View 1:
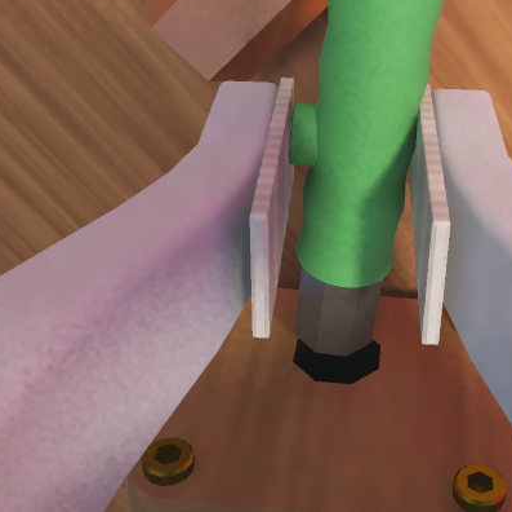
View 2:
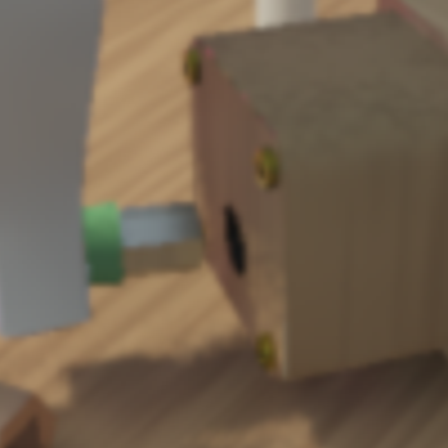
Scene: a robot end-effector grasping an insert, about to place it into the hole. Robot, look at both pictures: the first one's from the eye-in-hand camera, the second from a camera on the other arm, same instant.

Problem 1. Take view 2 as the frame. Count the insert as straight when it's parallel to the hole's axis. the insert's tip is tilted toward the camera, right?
yes

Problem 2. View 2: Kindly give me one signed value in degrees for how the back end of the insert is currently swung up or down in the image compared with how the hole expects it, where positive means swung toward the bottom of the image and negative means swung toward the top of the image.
-4°

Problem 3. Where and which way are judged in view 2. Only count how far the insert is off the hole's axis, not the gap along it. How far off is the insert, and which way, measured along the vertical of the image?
2 mm toward the top

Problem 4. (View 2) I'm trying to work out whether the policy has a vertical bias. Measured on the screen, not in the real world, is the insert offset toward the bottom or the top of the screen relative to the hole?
Top

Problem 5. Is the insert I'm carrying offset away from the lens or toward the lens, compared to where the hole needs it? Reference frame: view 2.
It's offset toward the lens.
